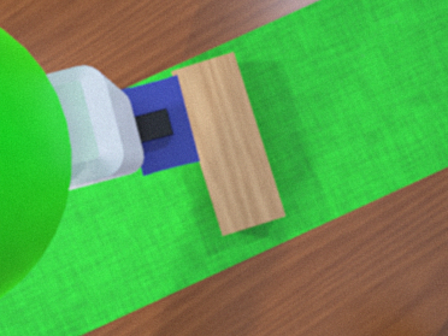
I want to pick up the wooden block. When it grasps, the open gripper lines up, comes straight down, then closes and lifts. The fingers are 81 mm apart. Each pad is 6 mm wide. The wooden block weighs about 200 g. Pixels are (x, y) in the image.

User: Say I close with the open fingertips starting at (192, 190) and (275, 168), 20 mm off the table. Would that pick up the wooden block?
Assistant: Yes.
